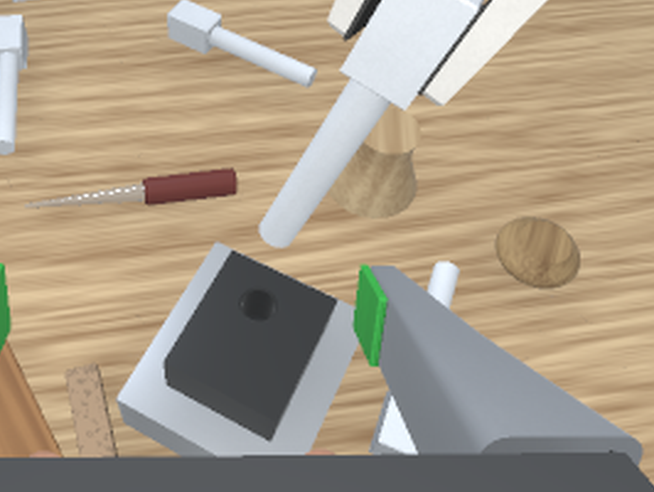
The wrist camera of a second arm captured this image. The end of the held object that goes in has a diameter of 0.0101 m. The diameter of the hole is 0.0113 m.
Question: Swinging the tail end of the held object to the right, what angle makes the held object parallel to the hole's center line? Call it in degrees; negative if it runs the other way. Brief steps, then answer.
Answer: Lower end at [275, 232]
50 mm back along its center line: [362, 103]
If it were straight, that would be at [299, 108]
The difference has a component of 61.7 px to the right
At about 4.65 px/mm, that's 61.7 / 4.65 = 13.3 mm
Its tail end leans asin(13.3 / 50) = 15° that way, so its lower end points to the left
=> -15

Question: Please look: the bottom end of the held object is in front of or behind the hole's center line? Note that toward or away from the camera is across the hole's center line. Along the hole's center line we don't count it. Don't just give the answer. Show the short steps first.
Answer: Lower end at [275, 232], hole at [258, 304]
Gap along the axis ≈ 41.4 mm
Pushed straight in, it lands at [263, 299]
Its miss has a component of 5.9 px away from the viewer
Scale that way ≈ 2.71 px/mm
Offset = 5.9 / 2.71 = 2.2 mm
=> Behind

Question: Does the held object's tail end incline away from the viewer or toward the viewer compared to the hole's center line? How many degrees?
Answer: Away, 8°

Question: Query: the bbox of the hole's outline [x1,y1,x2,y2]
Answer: [241, 289, 275, 319]

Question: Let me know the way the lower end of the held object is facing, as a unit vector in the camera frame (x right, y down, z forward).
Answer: [-0.30, 0.57, 0.76]

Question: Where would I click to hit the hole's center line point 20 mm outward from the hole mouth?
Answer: [263, 275]

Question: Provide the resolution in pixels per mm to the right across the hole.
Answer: 3.0

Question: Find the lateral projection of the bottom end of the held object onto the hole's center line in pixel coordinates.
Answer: [270, 238]
